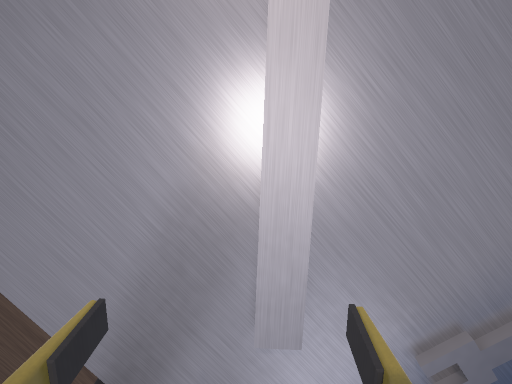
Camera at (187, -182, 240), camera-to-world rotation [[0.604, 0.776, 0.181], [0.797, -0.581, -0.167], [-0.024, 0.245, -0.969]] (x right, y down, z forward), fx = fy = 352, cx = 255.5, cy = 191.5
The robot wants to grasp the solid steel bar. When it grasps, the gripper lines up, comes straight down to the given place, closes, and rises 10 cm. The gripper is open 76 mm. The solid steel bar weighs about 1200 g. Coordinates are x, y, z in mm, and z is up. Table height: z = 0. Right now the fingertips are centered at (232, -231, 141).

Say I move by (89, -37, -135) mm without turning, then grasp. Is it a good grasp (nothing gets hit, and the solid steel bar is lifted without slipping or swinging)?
No.
